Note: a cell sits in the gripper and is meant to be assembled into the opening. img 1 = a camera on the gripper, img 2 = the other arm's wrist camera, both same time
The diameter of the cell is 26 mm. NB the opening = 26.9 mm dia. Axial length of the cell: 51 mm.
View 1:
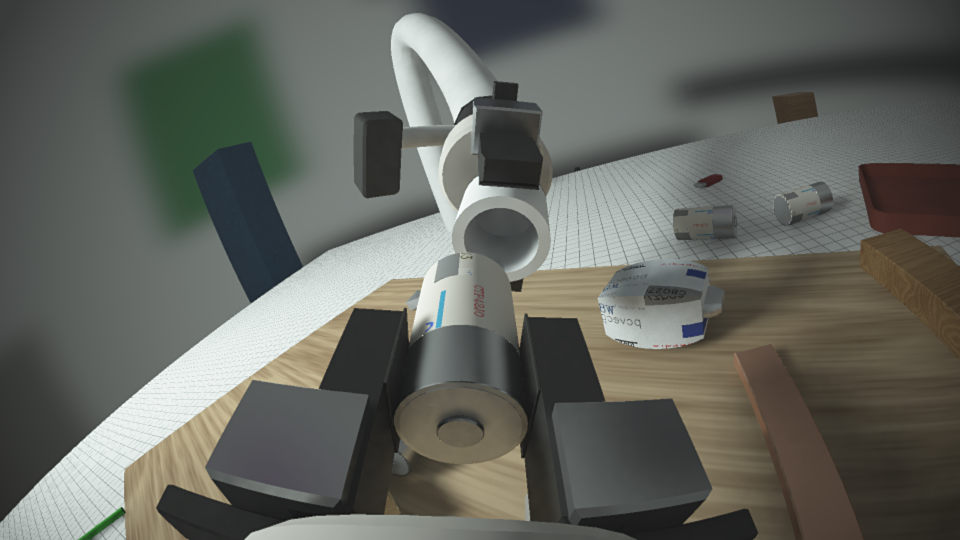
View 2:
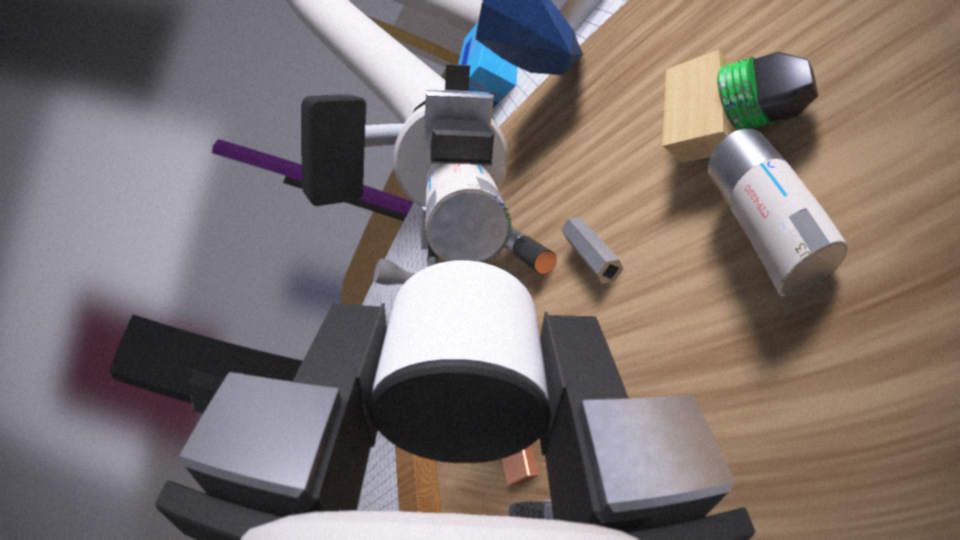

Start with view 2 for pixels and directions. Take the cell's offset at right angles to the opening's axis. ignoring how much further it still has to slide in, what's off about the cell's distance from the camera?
it's too close
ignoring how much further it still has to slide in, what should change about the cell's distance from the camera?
make it farther
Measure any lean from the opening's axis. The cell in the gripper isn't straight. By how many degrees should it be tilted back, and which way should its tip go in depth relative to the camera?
6°, tip away from the camera
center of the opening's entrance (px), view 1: (501, 241)
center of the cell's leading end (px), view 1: (466, 291)
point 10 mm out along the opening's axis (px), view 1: (499, 256)
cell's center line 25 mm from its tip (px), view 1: (464, 346)
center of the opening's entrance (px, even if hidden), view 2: (464, 320)
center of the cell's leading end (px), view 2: (469, 229)
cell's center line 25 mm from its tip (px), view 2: (462, 200)
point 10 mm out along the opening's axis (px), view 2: (465, 294)
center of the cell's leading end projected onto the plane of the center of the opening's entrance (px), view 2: (465, 294)
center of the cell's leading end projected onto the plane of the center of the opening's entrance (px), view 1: (477, 239)
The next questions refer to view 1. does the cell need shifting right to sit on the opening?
yes
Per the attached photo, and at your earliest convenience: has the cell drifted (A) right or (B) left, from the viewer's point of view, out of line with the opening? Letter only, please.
B
